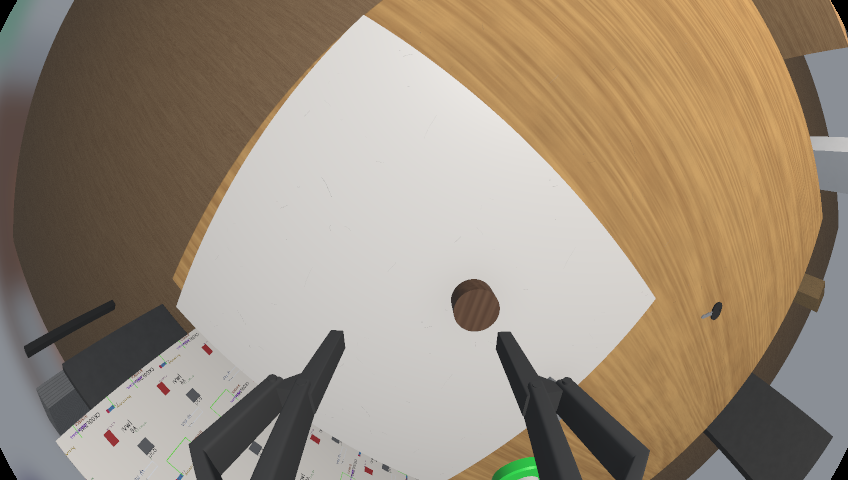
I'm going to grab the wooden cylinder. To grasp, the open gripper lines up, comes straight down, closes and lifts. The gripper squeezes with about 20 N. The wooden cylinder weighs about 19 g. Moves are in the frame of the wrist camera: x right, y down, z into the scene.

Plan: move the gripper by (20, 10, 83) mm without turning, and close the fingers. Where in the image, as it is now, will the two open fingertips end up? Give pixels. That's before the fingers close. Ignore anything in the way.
(391, 320) and (495, 320)

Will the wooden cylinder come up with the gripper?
No

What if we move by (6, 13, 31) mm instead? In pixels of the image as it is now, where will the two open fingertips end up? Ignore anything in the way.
(364, 343) and (493, 343)

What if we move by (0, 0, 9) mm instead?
(347, 335) and (493, 336)

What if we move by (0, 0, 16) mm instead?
(350, 331) and (490, 332)

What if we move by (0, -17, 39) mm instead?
(357, 300) and (484, 301)
